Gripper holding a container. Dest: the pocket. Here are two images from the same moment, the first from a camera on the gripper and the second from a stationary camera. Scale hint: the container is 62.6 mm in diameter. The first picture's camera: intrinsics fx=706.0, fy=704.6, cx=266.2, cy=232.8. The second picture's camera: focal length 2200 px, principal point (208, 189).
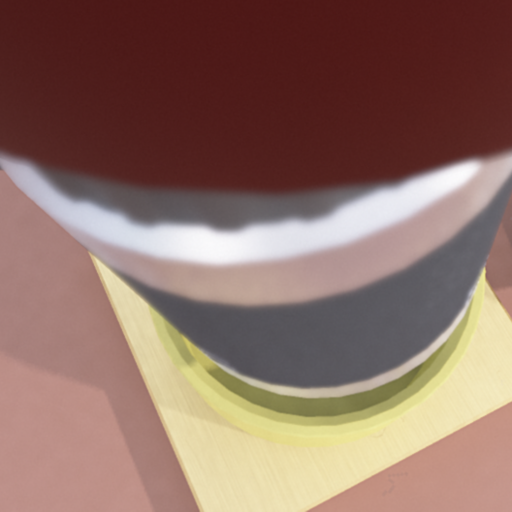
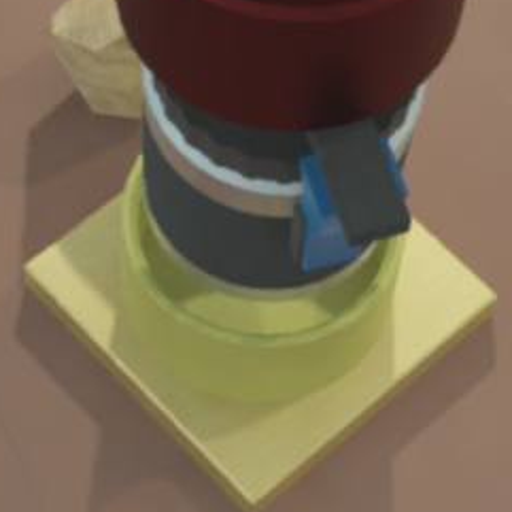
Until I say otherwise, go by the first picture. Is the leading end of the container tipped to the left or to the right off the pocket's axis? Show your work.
Leading end at (317, 238)
10 mm back along its center line: (312, 219)
If it were straight, that would be at (319, 220)
The difference has a component of 7.6 px to the left
At about 5.45 px/mm, that's 7.6 / 5.45 = 1.4 mm
Its rear end leans asin(1.4 / 10) = 8° that way, so its leading end points to the right
Final answer: right
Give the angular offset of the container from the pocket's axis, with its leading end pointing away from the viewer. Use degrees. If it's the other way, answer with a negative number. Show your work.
If it were straight, the container would be seen about 20° from end-on
It's seen about 22° from end-on
Its rear end leans 22 - 20 = 2° away from the viewer, so its leading end points toward the viewer
Final answer: -2
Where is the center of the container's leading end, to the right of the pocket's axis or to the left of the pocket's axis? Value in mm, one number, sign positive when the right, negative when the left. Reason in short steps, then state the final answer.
Leading end at (317, 238), pocket at (313, 261)
Gap along the axis ≈ 14.8 mm
Pushed straight in, it lands at (314, 261)
Its miss has a component of 1.0 px to the right
Scale that way ≈ 4.63 px/mm
Offset = 1.0 / 4.63 = 0.2 mm
Final answer: 0.2
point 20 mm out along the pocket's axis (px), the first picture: (317, 229)
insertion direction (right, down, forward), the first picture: [0.03, 0.34, 0.94]
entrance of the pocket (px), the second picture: (264, 216)
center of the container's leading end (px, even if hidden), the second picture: (267, 187)
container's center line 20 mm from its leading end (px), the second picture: (271, 156)
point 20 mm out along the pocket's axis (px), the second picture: (268, 177)
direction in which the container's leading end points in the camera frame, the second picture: [-0.03, 0.37, 0.93]
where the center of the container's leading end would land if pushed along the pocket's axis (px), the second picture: (264, 215)
